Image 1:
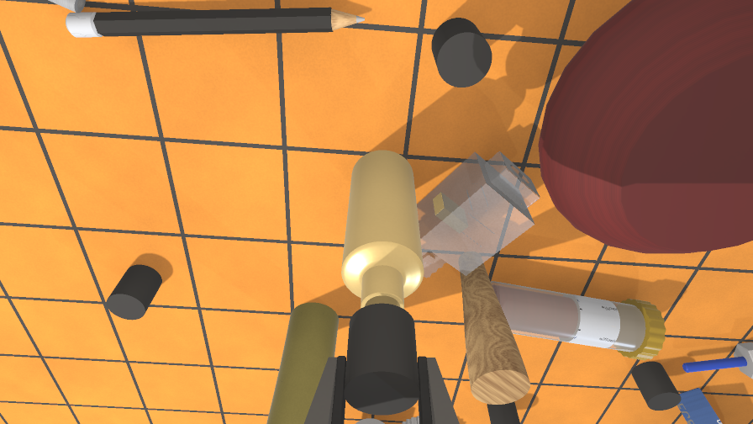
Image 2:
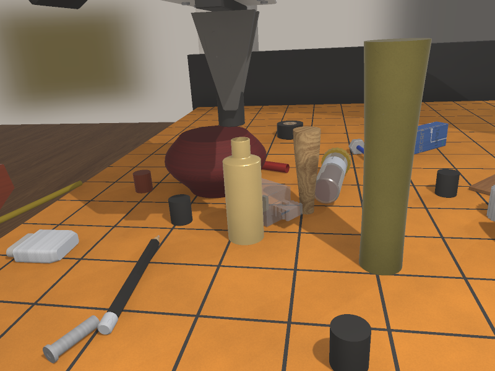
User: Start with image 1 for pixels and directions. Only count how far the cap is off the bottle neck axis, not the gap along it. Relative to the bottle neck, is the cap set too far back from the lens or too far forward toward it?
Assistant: Too far forward toward the lens, 5 mm.
